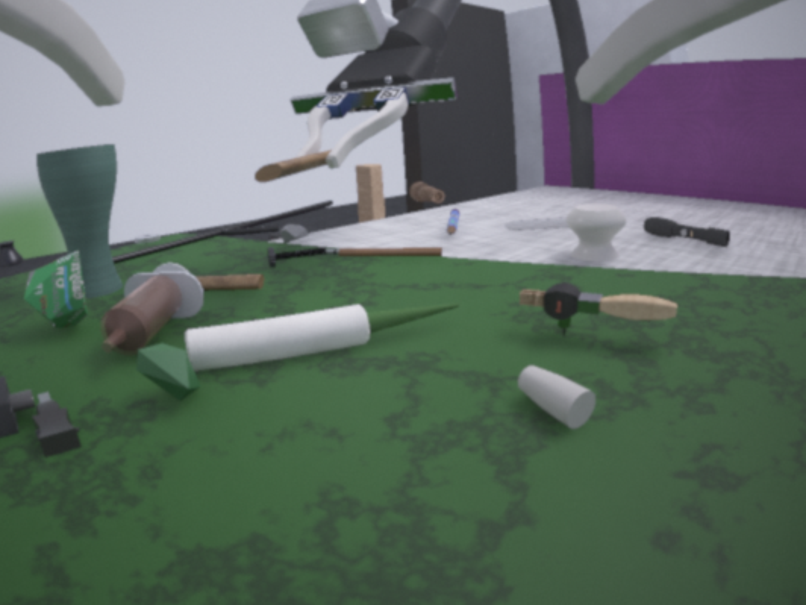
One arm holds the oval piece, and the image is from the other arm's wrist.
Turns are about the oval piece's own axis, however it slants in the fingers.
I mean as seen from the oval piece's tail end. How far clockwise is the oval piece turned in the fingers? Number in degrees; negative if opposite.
15
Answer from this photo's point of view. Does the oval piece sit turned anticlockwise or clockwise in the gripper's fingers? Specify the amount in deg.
Anticlockwise, 15 degrees
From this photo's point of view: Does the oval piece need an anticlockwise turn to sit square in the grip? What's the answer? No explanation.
No
